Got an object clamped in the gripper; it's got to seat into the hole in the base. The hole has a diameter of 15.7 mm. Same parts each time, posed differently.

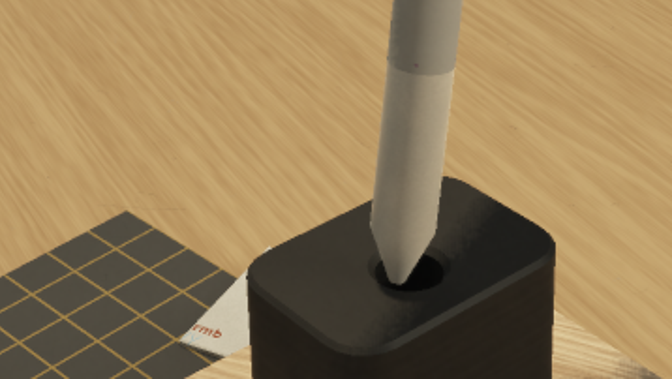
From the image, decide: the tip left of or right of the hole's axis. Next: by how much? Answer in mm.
2.8 mm left
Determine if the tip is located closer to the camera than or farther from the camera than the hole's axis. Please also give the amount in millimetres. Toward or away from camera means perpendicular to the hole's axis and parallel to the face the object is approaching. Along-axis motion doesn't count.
6.0 mm closer
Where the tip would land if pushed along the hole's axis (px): x=397, y=282

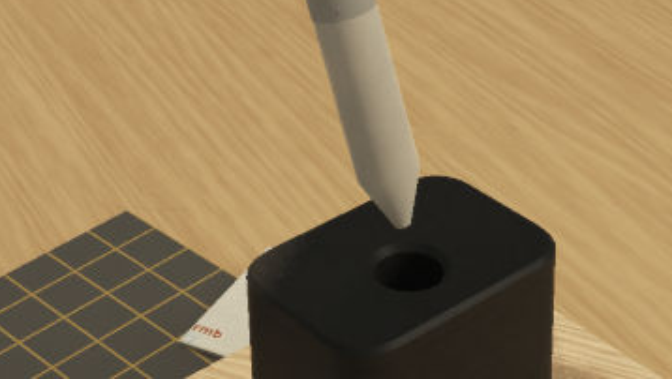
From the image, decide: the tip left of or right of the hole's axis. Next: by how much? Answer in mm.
1.3 mm left
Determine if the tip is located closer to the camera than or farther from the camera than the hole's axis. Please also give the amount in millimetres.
1.4 mm farther
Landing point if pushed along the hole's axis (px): x=403, y=262

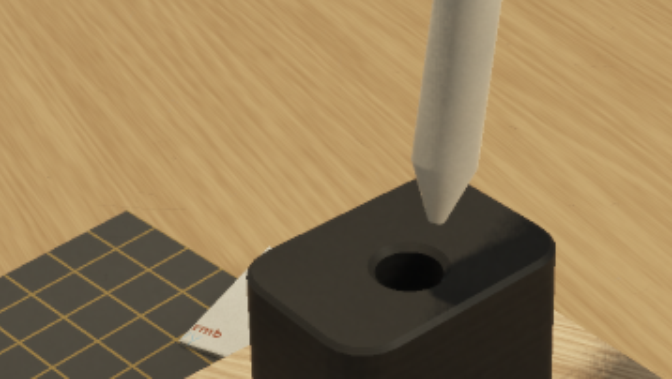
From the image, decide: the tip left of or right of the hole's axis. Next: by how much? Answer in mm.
6.1 mm right
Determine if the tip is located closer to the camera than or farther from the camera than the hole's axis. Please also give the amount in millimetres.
8.0 mm closer
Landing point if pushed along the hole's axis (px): x=436, y=288

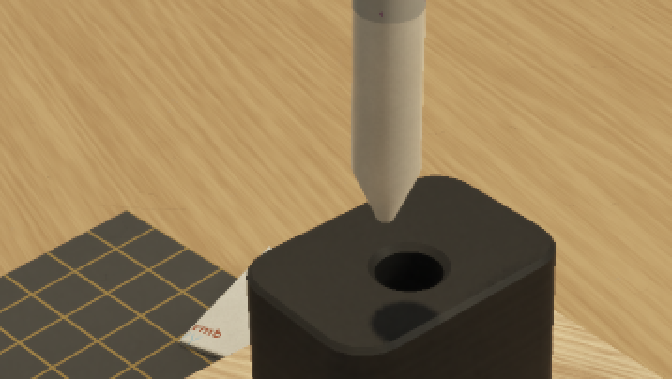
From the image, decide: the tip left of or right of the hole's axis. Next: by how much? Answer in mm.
5.1 mm left
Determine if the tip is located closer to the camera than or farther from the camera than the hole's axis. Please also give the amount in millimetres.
15.9 mm closer
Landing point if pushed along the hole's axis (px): x=386, y=309

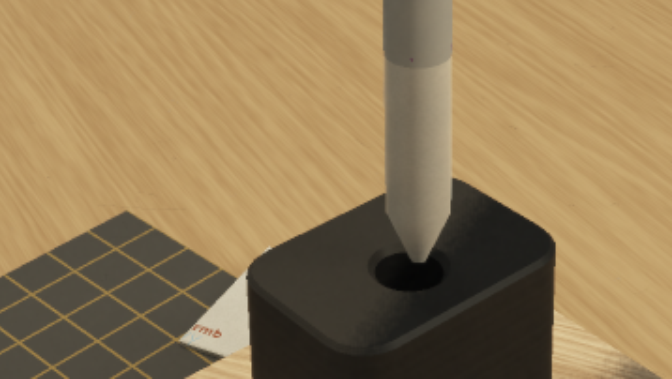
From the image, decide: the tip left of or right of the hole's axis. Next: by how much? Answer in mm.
2.1 mm right
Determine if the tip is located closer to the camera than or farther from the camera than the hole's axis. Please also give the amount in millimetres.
0.9 mm farther
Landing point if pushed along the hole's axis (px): x=418, y=264
